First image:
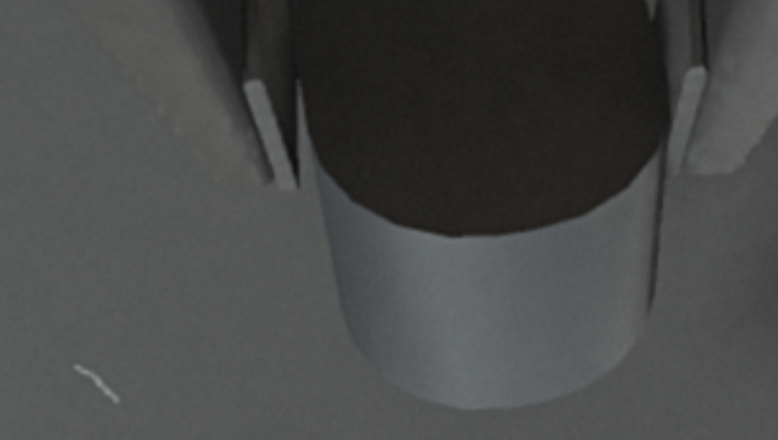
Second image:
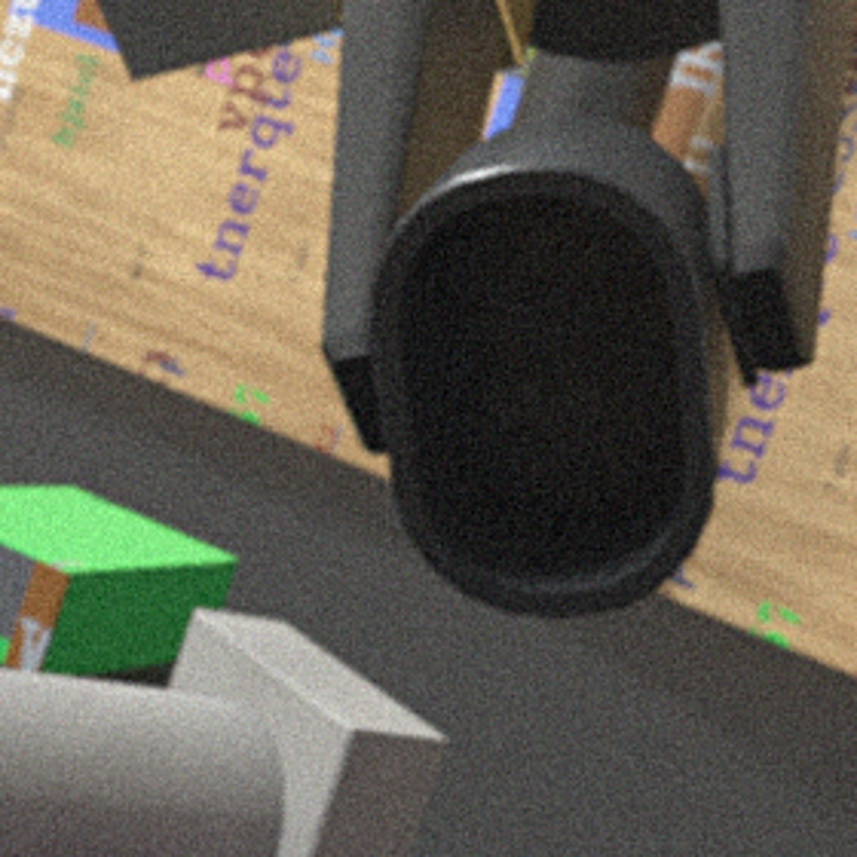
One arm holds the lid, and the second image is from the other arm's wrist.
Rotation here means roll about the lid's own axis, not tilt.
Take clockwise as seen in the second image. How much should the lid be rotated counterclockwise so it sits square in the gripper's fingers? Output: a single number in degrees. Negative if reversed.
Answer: 8
